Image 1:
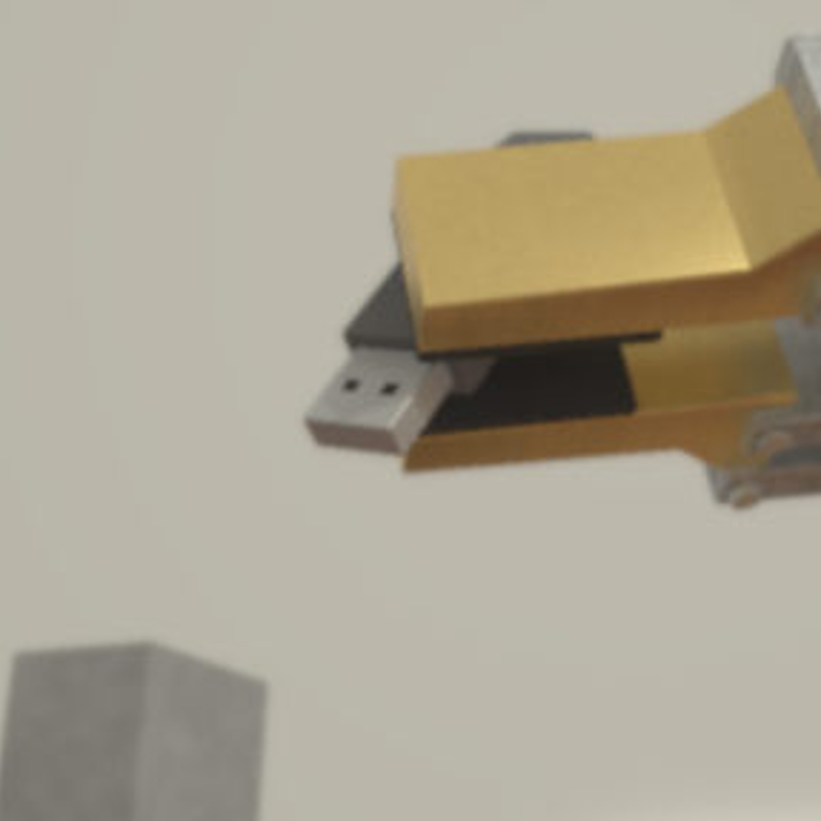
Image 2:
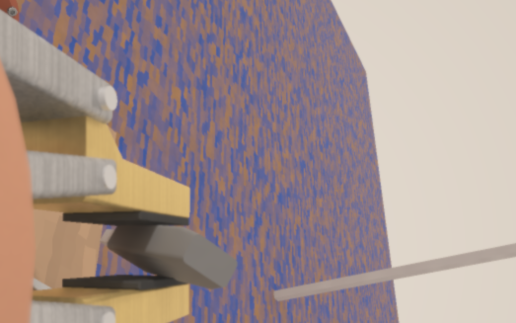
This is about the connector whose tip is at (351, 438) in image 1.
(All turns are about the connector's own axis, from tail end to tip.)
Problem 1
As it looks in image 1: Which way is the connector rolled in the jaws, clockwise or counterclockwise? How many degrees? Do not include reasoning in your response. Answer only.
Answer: Counterclockwise, 30°
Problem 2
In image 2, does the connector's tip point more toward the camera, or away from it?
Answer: Away
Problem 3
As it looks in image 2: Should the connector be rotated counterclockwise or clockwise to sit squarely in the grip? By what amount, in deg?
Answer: Counterclockwise, 30°
